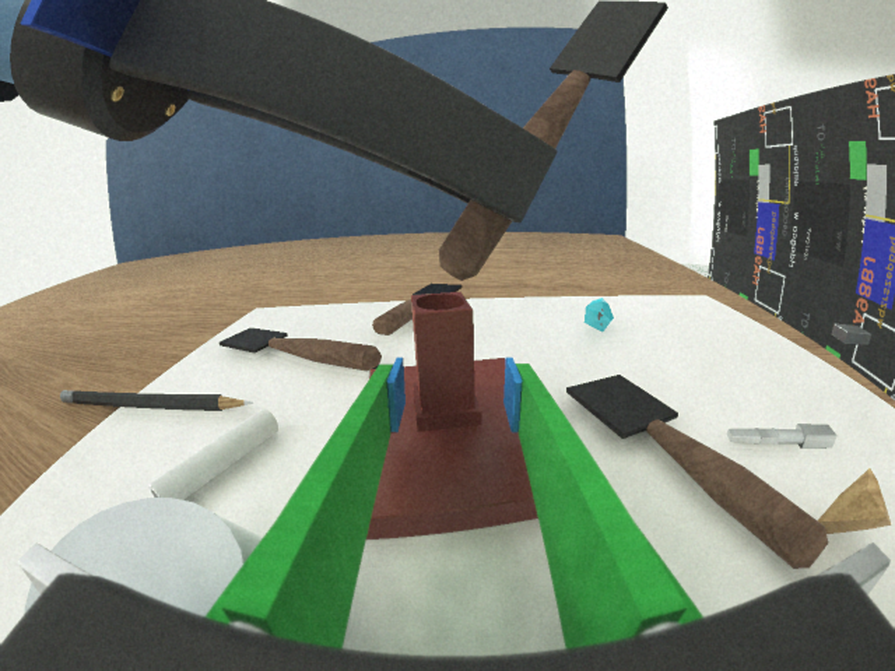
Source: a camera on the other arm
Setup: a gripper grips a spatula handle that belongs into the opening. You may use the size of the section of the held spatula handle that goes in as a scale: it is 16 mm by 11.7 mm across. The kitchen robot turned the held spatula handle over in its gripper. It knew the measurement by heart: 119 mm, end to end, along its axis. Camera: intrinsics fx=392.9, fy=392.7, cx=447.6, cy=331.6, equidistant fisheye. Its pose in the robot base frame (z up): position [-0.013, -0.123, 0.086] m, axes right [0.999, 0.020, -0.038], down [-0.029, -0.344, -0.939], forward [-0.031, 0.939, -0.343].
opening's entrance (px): (439, 301)
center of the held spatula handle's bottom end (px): (450, 272)
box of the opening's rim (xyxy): [416, 293, 464, 309]
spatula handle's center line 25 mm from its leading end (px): (493, 206)
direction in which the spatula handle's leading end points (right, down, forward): [-0.53, 0.80, 0.27]
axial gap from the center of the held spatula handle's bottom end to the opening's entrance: 10 mm
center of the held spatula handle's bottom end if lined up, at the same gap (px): (438, 270)
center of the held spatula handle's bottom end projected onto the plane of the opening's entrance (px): (452, 304)
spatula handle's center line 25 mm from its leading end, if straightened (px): (447, 193)

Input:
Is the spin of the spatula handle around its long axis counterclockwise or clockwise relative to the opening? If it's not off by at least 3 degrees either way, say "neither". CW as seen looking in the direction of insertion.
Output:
counterclockwise

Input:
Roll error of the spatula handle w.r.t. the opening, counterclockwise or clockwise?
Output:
counterclockwise

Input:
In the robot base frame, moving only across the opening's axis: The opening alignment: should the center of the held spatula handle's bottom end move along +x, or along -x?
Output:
-x

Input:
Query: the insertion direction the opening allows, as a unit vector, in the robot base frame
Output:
[0.00, 0.00, -1.00]

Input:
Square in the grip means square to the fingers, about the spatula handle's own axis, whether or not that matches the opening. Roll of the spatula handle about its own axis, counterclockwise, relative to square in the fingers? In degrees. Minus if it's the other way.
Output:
27

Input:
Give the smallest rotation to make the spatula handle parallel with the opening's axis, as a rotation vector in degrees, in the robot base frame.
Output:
[2, -34, 0]

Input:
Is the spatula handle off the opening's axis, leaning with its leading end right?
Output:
no
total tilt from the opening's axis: 34 degrees
